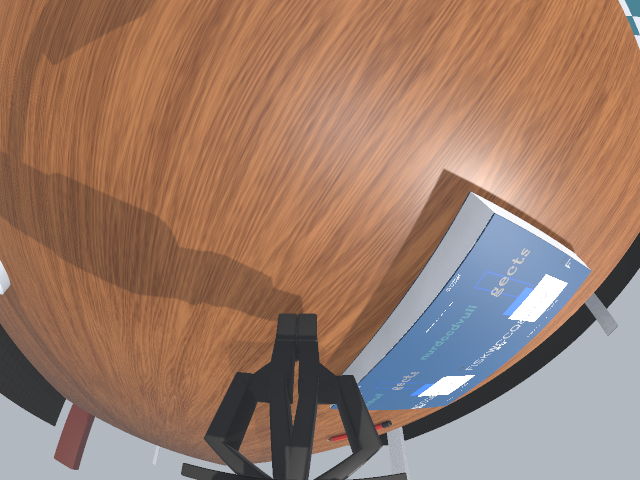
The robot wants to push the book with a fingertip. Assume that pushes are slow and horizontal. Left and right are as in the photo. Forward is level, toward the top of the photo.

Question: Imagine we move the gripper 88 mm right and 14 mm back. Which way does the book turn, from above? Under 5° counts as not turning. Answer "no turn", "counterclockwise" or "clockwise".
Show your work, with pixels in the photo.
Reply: The push goes from (298, 325) to (440, 331).
In the photo, it goes mostly right.
The center of mass is at (459, 346).
The push's line passes above the center of mass.
Pushing right, above the center of mass, turns it clockwise.
Answer: clockwise
